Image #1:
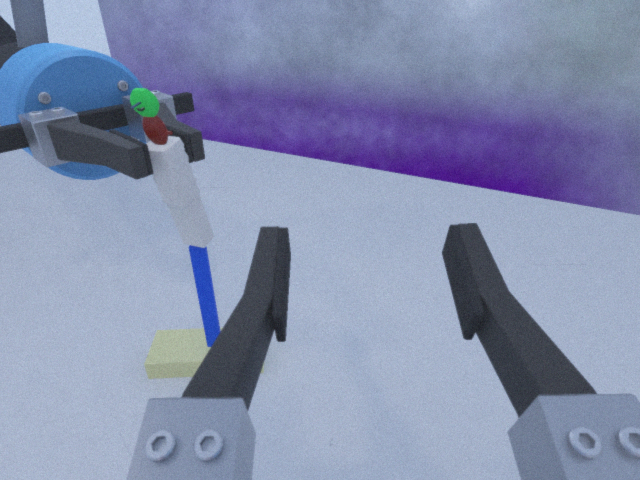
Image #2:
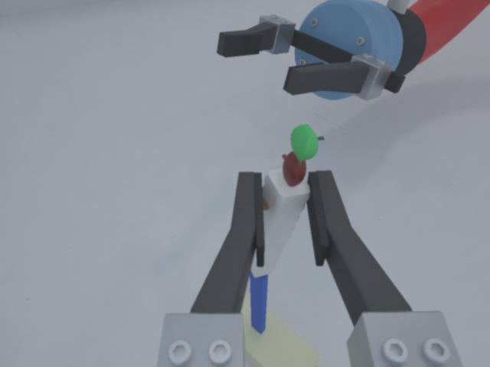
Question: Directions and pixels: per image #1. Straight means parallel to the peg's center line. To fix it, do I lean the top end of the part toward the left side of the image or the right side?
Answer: Right side
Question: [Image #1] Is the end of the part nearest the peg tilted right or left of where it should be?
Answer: right
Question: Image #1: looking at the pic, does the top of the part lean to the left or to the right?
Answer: left
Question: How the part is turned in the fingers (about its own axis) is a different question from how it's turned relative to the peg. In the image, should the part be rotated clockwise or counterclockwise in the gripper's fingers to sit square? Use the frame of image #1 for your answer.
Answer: clockwise
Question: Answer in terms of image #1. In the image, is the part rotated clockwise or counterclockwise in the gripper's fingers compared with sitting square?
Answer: counterclockwise
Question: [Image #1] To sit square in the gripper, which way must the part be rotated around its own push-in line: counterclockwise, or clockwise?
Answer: It must be rotated clockwise, by 21 degrees.
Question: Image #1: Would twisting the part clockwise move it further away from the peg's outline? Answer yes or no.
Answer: Yes
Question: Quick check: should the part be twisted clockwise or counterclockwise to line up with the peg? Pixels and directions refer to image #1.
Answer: counterclockwise
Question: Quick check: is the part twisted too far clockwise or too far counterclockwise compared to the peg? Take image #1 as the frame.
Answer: clockwise
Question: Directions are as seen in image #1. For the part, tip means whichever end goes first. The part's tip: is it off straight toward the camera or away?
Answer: Away, by 7°.
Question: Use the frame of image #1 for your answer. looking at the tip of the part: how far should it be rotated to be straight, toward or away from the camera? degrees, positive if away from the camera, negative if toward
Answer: -7°
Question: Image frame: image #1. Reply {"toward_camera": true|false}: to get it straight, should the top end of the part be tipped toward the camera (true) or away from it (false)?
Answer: {"toward_camera": false}
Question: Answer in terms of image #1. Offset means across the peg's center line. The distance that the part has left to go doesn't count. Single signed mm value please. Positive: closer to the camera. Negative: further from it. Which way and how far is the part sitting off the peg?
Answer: 2
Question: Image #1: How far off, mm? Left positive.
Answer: -1 mm
